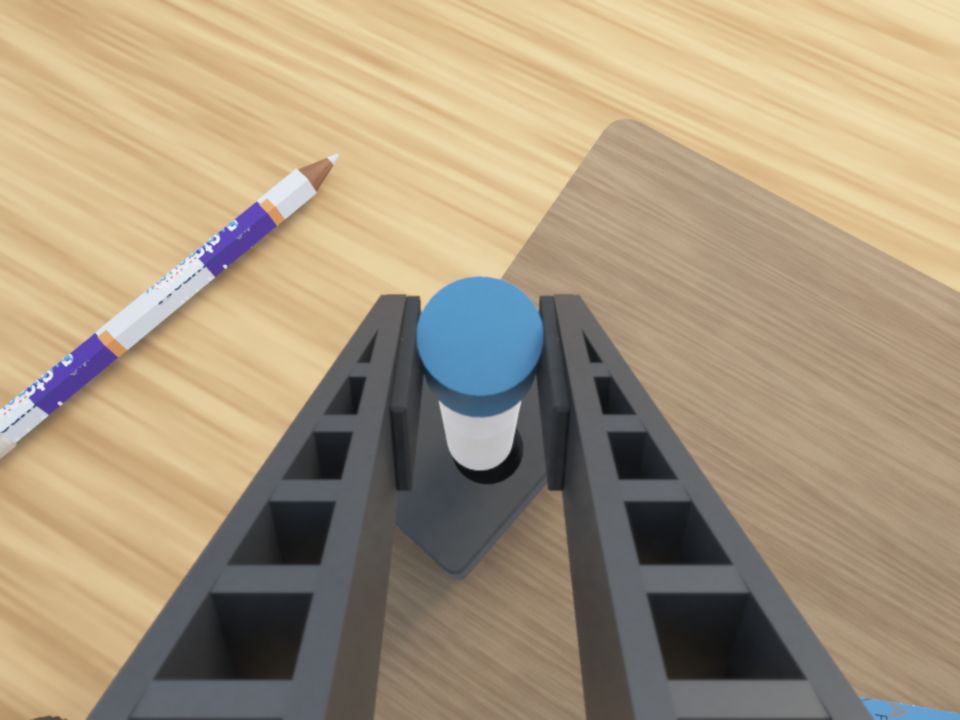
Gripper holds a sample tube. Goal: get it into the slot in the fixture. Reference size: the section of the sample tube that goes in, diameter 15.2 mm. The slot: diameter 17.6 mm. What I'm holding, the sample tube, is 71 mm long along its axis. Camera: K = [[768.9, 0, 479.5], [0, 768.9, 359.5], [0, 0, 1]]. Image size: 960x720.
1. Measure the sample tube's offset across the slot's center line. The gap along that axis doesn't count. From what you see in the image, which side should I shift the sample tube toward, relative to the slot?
The right
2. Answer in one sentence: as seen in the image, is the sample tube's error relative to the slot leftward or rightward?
Its error is leftward.
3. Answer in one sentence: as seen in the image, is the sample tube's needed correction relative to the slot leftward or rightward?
Its needed correction is rightward.
